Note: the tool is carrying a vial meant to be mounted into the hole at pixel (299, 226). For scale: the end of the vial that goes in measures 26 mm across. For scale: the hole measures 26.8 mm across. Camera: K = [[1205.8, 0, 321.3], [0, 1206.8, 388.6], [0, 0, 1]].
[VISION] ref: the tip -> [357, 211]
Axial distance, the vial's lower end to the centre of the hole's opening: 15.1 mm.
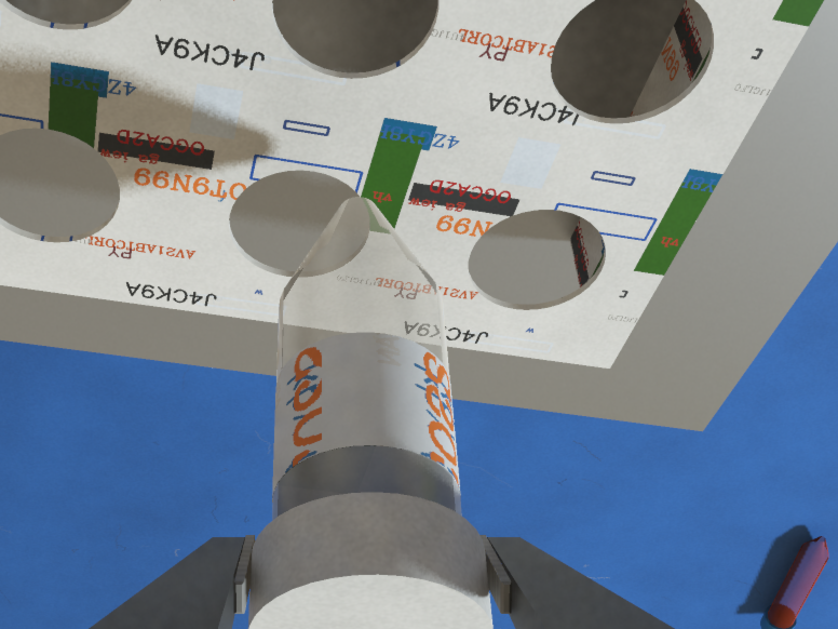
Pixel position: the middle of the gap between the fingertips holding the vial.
[365, 548]
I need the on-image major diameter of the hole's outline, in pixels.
141 px
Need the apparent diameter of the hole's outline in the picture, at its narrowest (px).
106 px
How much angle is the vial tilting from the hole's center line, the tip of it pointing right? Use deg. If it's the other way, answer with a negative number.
1
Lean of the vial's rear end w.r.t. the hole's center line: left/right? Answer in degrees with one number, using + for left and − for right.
1
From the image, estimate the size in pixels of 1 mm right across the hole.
5.3
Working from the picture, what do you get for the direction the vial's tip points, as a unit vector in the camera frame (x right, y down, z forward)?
[0.00, -0.77, 0.64]
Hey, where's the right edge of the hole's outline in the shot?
[370, 224]
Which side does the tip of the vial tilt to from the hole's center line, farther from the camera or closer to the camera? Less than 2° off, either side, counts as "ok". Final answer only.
ok
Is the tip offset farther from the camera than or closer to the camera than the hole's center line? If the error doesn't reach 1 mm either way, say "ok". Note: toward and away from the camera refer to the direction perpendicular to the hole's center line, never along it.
closer
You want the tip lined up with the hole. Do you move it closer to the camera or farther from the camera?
farther
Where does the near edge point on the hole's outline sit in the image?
[297, 170]
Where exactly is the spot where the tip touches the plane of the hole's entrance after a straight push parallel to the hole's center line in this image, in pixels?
[355, 155]
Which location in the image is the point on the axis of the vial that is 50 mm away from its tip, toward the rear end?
[364, 444]
